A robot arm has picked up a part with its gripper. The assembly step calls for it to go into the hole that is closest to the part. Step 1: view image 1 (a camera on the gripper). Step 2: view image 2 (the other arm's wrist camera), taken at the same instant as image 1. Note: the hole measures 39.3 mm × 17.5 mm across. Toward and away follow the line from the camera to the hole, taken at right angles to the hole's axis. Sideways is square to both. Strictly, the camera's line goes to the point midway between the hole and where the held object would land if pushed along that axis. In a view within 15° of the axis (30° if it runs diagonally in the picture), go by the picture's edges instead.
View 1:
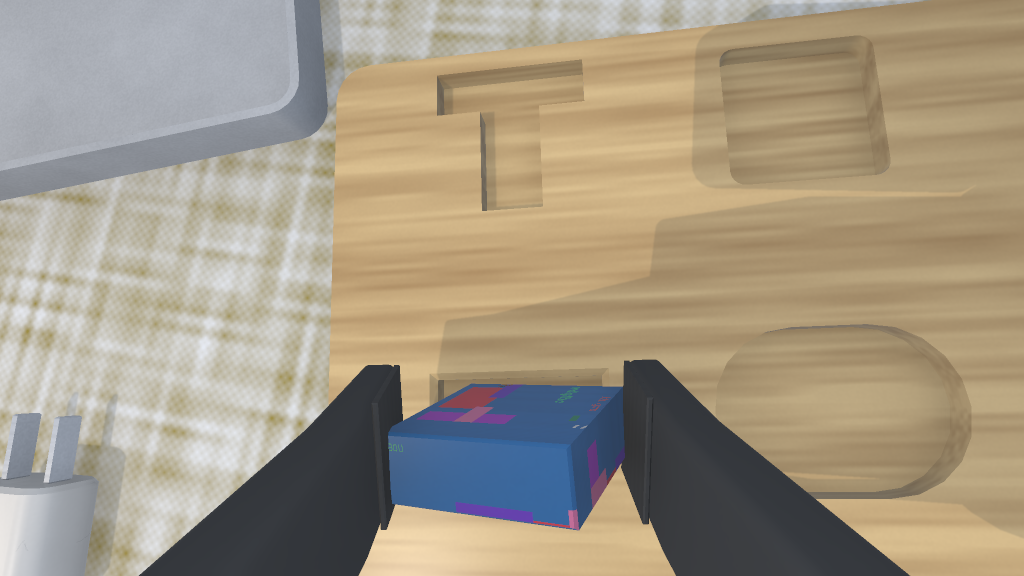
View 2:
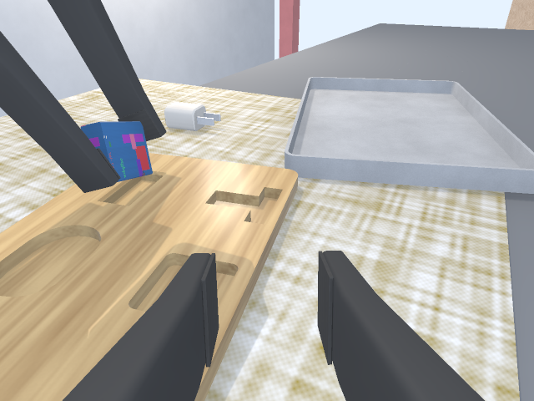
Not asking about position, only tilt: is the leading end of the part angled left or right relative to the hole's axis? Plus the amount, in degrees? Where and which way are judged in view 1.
Right, 17°

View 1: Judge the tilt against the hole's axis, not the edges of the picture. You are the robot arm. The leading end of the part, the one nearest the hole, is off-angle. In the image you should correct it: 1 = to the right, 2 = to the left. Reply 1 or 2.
2

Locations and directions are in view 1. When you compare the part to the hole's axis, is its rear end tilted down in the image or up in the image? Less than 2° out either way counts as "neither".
Down

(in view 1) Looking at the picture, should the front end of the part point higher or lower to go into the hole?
lower

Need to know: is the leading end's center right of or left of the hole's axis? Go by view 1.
Right

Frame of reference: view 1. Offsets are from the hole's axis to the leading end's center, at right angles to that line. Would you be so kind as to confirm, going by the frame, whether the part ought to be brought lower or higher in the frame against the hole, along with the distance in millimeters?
Lower, 1 mm

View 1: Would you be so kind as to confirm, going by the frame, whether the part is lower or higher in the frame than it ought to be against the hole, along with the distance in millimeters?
Higher, 1 mm
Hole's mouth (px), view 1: (518, 416)
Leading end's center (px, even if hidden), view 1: (546, 414)
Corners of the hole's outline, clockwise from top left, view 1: (436, 380), (601, 375), (606, 454), (436, 455)
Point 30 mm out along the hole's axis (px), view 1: (495, 427)
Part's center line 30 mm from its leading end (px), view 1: (478, 472)
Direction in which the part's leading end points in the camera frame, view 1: [0.43, -0.11, 0.90]
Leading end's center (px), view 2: (125, 179)
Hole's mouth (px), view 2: (134, 185)
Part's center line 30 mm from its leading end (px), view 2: (113, 127)
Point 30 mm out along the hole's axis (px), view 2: (124, 139)
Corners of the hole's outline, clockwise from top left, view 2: (101, 199), (139, 170), (163, 173), (128, 204)
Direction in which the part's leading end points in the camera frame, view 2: [0.16, 0.97, 0.16]
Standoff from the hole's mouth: 8 mm
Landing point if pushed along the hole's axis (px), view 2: (128, 191)
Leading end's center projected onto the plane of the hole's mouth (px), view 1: (549, 412)

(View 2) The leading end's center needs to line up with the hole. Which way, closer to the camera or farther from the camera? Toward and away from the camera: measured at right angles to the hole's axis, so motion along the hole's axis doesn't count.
Farther

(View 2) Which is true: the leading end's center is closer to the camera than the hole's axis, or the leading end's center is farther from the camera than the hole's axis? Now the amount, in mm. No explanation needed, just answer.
Closer, 6 mm
